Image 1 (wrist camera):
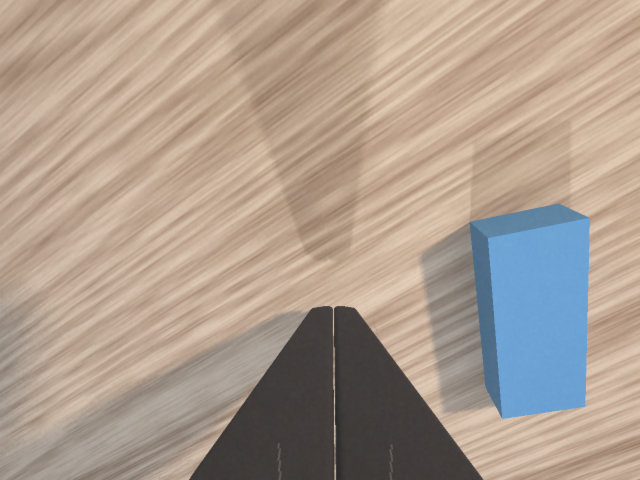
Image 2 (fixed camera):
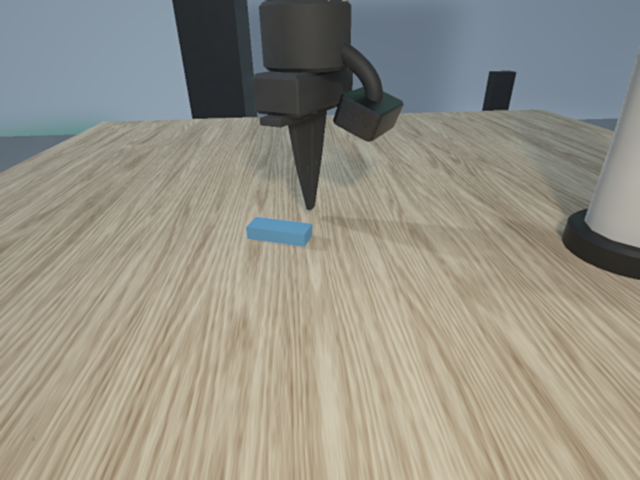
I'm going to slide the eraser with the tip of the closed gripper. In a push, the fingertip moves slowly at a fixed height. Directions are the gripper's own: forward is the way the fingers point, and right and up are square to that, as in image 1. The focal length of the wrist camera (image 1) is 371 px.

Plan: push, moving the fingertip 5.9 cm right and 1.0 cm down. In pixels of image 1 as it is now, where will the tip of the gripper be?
(559, 345)

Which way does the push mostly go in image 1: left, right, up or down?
right

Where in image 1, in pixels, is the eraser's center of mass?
(529, 316)

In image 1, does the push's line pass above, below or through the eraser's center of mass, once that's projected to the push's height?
Below it

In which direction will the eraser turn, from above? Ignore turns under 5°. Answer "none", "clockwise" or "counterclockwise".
counterclockwise
